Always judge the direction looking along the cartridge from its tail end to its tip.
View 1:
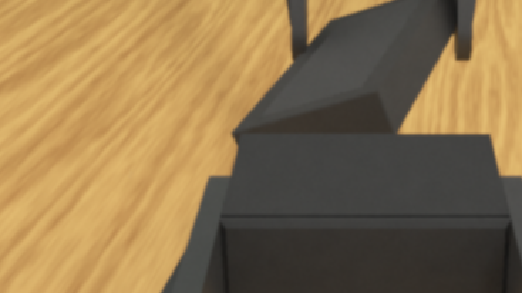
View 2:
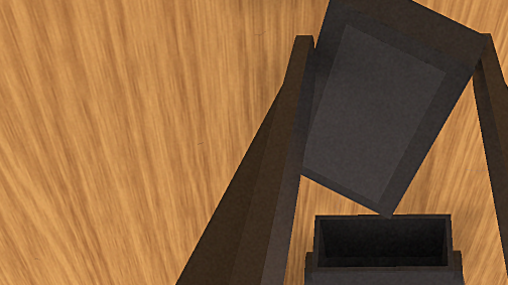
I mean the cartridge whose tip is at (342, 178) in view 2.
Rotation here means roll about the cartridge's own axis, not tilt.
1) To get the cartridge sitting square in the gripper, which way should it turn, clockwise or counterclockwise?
Counterclockwise
